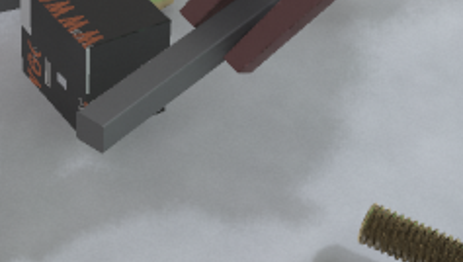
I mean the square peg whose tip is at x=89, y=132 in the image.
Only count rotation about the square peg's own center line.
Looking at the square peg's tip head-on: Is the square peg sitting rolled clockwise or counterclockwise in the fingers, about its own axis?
counterclockwise
